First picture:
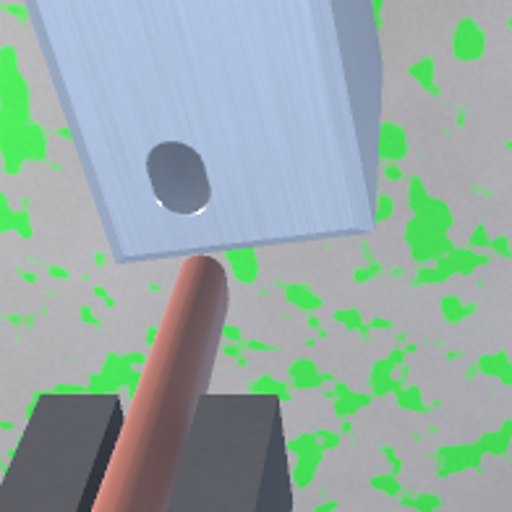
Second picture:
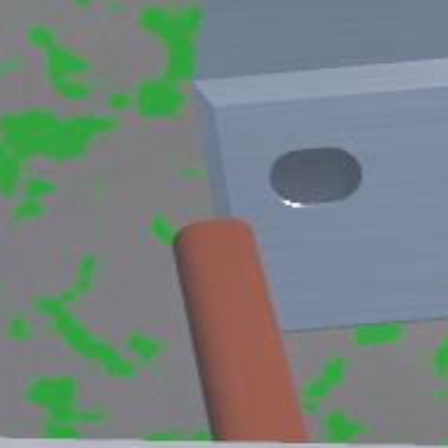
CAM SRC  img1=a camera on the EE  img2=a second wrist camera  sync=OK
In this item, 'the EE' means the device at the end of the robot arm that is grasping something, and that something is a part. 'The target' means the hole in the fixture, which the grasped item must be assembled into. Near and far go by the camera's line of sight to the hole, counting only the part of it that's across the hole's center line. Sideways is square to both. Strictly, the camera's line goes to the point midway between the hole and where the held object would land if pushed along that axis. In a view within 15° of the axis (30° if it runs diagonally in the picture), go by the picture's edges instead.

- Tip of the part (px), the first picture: (204, 287)
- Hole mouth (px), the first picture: (178, 179)
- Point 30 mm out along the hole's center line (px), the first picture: (133, 323)
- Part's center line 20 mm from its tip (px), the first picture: (183, 356)
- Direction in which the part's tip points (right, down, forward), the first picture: [-0.09, -0.48, 0.87]
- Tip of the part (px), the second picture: (212, 240)
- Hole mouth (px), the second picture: (315, 177)
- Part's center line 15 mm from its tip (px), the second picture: (237, 342)
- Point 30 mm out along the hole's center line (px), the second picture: (315, 371)
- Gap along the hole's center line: 7 mm
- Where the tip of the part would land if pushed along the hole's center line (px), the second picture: (216, 197)
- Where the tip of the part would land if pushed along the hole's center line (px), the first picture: (212, 254)

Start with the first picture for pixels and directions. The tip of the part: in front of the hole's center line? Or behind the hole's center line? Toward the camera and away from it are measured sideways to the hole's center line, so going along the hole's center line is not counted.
Behind

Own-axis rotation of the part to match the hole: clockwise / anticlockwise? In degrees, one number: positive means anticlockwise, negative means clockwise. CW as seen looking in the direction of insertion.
6

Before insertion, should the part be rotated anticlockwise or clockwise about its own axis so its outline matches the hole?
Anticlockwise

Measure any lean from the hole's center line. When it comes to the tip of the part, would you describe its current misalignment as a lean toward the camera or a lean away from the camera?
Away

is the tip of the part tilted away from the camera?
yes

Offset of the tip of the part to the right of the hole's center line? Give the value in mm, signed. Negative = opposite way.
6

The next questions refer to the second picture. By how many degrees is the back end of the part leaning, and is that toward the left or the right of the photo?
11°, toward the right.
